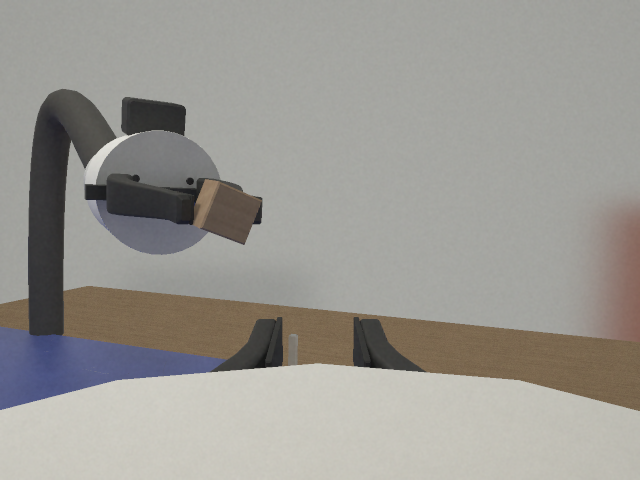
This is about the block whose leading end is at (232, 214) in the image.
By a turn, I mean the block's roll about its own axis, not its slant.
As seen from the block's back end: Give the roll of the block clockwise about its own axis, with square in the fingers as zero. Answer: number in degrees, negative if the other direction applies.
-20.5

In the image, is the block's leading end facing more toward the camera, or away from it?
Toward

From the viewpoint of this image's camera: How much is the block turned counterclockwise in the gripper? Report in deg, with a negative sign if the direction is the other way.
-20.5
